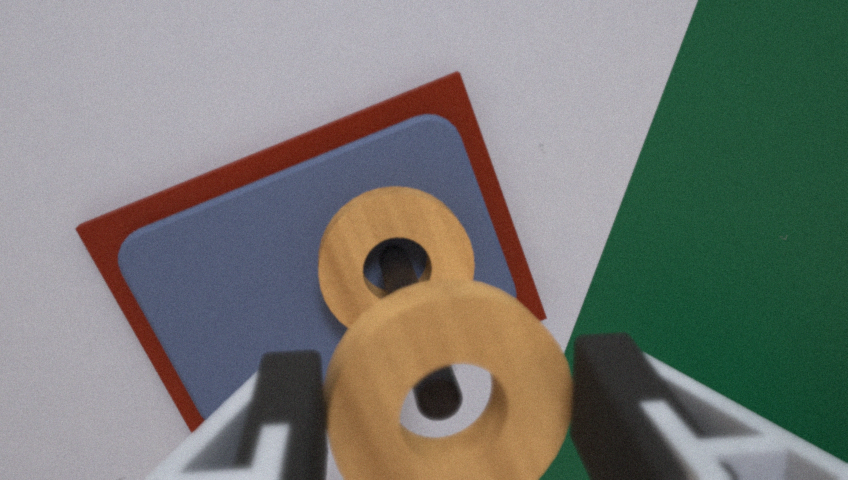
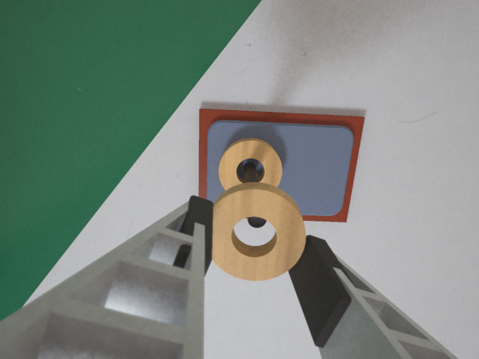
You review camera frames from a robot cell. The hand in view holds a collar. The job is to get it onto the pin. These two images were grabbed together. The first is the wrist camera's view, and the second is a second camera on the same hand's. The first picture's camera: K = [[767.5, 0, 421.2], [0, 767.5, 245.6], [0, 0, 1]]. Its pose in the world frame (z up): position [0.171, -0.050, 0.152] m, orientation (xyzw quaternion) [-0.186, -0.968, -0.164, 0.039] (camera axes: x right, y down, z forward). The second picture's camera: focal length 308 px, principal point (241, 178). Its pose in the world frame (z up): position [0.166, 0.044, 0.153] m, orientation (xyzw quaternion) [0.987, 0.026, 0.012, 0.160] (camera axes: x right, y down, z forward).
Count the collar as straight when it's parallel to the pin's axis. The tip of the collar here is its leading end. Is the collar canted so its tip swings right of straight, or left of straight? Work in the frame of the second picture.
Right

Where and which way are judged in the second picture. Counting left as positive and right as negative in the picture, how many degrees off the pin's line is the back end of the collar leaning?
5°

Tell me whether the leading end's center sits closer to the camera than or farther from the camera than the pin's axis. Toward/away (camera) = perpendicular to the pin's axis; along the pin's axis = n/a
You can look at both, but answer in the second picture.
Farther

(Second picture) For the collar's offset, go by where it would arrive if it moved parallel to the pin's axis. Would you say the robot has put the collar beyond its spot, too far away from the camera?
Yes
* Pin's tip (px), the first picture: (439, 400)
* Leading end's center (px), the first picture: (441, 390)
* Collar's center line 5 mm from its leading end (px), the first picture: (451, 408)
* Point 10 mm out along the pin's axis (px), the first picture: (453, 441)
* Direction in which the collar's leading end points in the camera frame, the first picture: [-0.22, -0.27, 0.94]
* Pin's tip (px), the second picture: (257, 219)
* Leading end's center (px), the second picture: (254, 227)
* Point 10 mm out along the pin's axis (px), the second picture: (259, 234)
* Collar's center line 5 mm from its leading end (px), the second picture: (254, 234)
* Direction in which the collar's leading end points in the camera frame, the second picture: [0.07, -0.31, 0.95]
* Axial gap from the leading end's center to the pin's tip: 1.4 mm
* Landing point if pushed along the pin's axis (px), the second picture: (254, 225)
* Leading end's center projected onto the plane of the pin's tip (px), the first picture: (439, 385)
